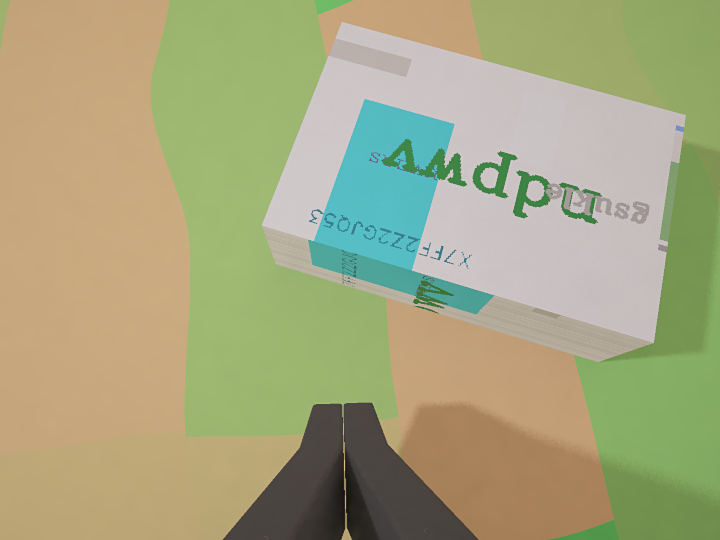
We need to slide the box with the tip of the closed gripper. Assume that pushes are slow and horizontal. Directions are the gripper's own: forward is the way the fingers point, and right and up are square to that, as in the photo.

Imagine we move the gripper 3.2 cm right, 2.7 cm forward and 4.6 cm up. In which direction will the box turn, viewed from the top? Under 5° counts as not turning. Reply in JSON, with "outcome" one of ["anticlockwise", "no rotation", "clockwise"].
{"outcome": "no rotation"}
